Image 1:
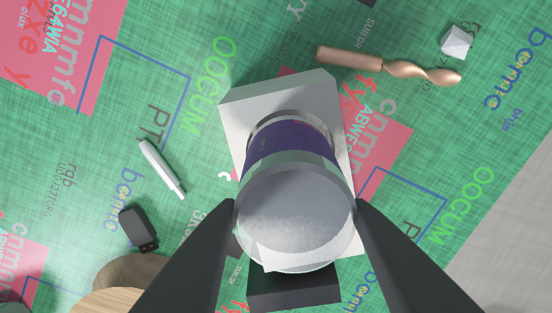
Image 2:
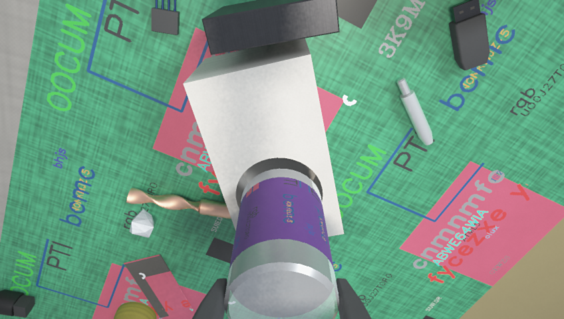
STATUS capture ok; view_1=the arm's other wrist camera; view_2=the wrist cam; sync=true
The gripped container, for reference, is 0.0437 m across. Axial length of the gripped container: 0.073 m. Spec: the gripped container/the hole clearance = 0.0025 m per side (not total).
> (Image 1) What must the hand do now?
It's lined up and straight, so guide it straight in.

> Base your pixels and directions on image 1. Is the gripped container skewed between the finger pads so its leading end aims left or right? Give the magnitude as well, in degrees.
0°
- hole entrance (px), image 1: [290, 153]
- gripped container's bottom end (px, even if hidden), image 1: [288, 154]
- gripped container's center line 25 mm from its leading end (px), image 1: [290, 172]
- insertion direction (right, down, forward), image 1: [0.00, -0.34, 0.94]
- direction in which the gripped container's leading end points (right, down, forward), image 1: [0.00, -0.34, 0.94]
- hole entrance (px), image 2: [279, 196]
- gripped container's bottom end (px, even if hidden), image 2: [281, 201]
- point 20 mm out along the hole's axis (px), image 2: [279, 217]
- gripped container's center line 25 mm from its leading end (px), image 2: [281, 230]
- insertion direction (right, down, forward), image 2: [0.00, -0.46, 0.89]
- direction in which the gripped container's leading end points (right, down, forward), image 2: [0.00, -0.46, 0.89]
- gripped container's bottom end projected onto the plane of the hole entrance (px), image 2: [281, 197]
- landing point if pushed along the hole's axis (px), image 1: [288, 152]
